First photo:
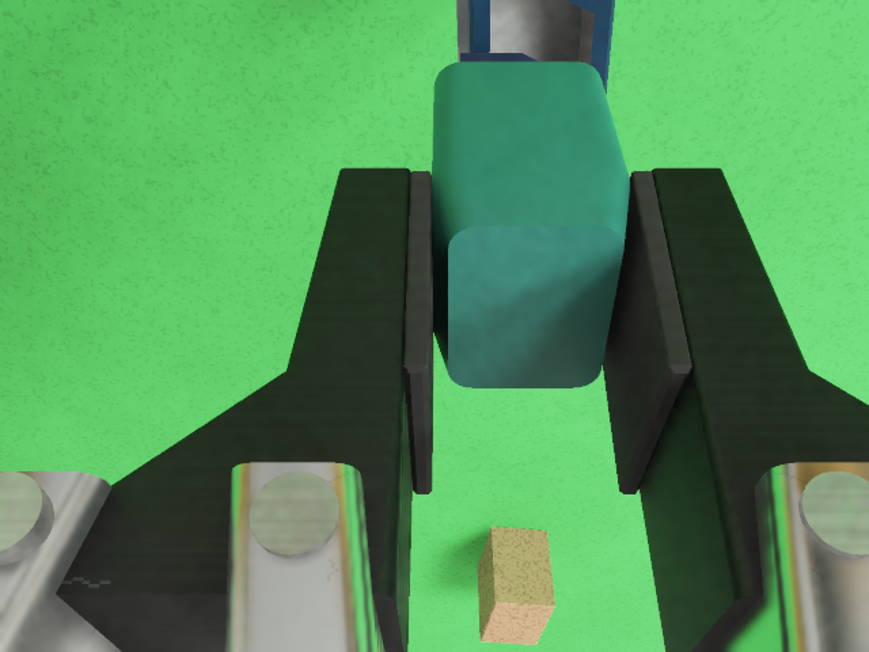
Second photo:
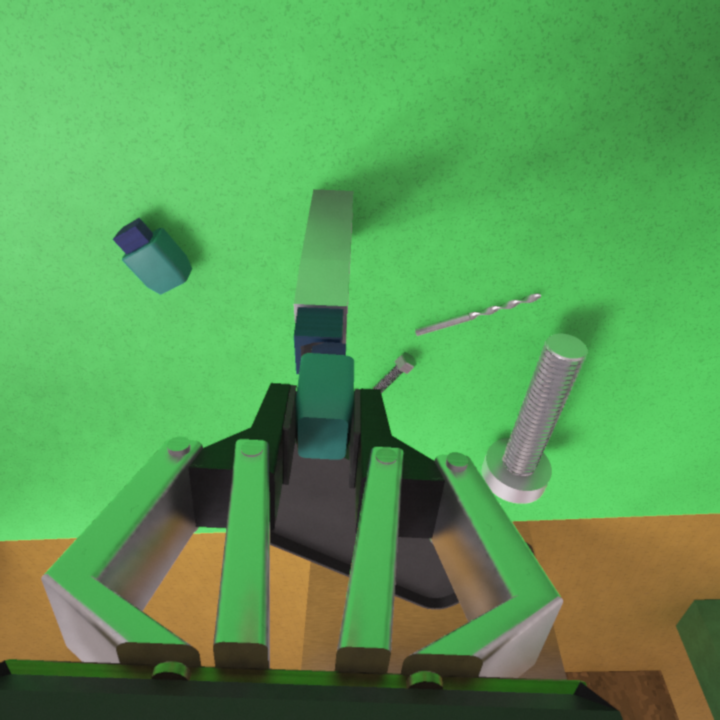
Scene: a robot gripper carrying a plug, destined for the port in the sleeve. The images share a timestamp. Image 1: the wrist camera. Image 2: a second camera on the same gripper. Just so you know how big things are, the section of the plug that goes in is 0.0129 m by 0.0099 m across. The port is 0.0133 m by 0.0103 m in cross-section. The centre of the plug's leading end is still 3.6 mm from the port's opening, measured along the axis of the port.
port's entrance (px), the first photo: (540, 62)
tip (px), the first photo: (508, 112)
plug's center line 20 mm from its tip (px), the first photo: (520, 230)
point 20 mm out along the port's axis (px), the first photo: (561, 151)
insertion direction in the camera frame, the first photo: [0.00, -0.63, 0.77]
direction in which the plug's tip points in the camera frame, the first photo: [0.00, -0.70, 0.72]
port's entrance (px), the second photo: (318, 357)
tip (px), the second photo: (328, 358)
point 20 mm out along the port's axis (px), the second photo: (313, 409)
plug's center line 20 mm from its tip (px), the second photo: (324, 408)
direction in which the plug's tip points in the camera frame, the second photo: [0.01, -0.67, 0.74]
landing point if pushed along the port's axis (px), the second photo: (329, 349)
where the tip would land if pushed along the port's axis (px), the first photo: (506, 98)

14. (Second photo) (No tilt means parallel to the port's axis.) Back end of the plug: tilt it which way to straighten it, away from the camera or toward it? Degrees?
Away from the camera, 4.8°

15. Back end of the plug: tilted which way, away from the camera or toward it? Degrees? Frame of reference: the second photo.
Toward the camera, 4.8°

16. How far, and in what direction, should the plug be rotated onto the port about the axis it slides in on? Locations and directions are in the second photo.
1.8 degrees counterclockwise

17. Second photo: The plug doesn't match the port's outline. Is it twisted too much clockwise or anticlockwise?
clockwise

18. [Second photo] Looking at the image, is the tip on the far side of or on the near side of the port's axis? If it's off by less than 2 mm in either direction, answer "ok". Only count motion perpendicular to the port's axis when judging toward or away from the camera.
near side

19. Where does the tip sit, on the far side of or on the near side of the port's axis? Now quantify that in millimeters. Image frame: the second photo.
4 mm to the near side

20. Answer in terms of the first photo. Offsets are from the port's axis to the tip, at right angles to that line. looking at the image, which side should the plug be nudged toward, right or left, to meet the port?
right

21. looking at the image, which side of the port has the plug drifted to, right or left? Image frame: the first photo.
left
